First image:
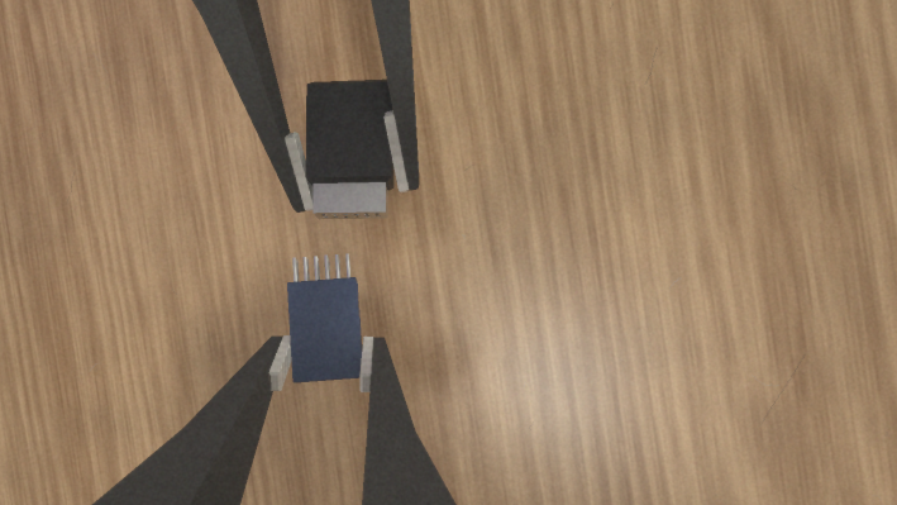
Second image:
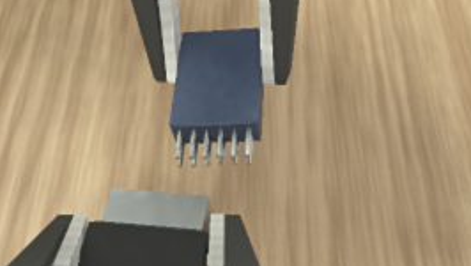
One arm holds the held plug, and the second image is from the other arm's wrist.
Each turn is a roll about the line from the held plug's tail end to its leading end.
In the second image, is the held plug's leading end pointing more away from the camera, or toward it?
Toward

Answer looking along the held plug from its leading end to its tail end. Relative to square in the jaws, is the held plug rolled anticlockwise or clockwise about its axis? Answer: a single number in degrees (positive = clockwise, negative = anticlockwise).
0
